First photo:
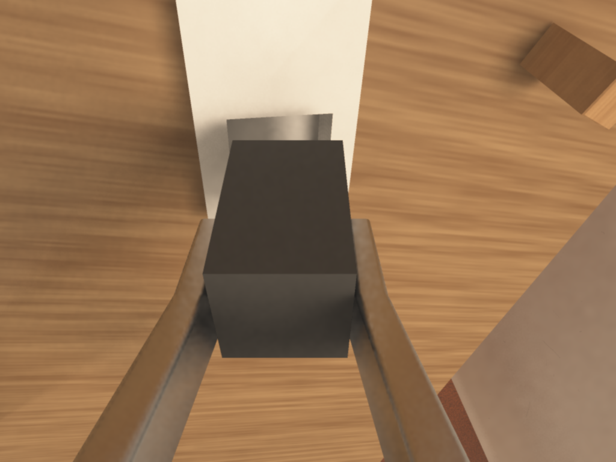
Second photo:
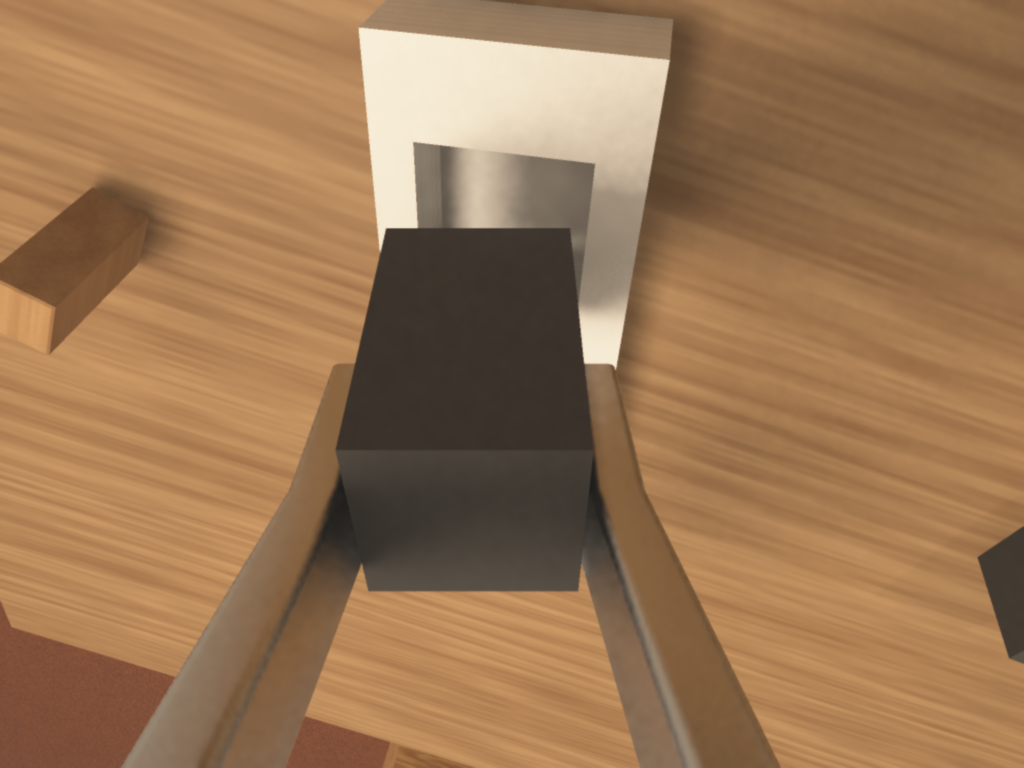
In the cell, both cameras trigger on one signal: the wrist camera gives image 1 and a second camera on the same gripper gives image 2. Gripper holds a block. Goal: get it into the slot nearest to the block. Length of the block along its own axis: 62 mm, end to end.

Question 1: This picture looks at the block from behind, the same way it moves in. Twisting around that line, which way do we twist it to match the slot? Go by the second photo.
Clockwise.
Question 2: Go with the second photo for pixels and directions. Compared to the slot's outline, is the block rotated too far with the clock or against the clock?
against
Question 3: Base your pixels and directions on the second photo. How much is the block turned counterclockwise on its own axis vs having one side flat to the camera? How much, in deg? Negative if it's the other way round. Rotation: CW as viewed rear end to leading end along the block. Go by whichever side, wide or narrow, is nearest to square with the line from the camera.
4
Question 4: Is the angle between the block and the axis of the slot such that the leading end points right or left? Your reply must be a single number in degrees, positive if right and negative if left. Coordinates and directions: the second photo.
-10
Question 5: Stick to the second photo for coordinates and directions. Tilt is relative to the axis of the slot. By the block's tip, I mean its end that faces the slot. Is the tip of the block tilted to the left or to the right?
The tip is tilted to the left.
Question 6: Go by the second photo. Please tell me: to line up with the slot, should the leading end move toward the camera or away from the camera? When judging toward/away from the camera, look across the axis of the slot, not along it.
toward
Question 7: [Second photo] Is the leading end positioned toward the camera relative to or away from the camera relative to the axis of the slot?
away
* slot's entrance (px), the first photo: (280, 161)
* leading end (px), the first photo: (289, 184)
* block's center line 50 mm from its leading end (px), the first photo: (284, 287)
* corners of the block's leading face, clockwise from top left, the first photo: (232, 140), (342, 140), (337, 222), (243, 222)
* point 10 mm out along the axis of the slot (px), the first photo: (284, 175)
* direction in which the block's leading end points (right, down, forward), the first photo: [0.00, -0.68, 0.73]
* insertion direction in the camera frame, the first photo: [-0.18, -0.67, 0.72]
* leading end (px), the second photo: (480, 302)
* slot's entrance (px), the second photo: (500, 233)
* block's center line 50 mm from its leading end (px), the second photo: (472, 473)
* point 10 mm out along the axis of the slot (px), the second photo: (492, 255)
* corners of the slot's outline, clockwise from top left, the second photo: (412, 141), (595, 163), (577, 313), (421, 291)
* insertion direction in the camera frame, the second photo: [0.18, -0.66, 0.72]
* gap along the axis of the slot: 22.2 mm
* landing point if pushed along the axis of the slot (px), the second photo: (499, 249)
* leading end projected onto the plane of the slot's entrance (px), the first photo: (280, 151)
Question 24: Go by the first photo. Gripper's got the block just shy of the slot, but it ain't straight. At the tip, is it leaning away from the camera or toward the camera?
Away
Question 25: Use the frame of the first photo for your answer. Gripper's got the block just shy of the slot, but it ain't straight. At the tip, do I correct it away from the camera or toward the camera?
Toward
